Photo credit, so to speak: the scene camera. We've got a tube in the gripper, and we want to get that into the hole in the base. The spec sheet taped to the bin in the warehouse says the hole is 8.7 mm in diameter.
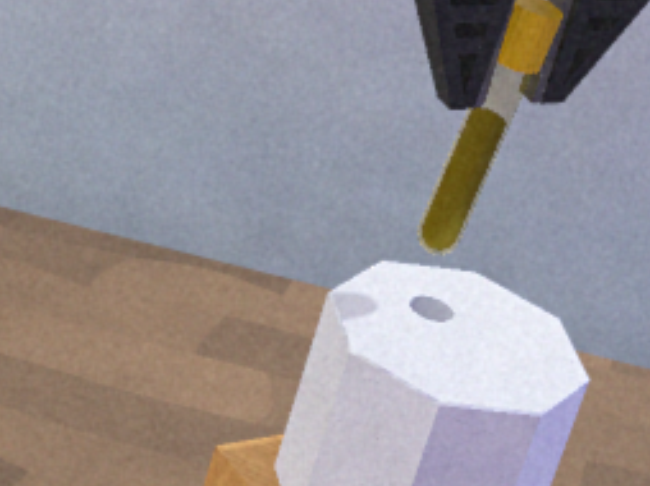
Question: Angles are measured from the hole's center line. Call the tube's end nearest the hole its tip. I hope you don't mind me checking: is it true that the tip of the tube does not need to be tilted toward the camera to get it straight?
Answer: Yes
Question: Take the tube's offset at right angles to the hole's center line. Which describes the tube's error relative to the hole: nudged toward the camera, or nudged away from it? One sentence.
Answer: It's nudged away from the camera.
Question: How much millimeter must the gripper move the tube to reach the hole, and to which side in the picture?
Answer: 3.4 mm to the right
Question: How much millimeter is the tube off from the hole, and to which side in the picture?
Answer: 3.4 mm to the left
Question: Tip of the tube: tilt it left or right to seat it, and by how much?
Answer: Right by 5°
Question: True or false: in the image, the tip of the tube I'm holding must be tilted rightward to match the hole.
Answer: True
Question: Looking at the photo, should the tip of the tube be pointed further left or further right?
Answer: It should be pointed further right.
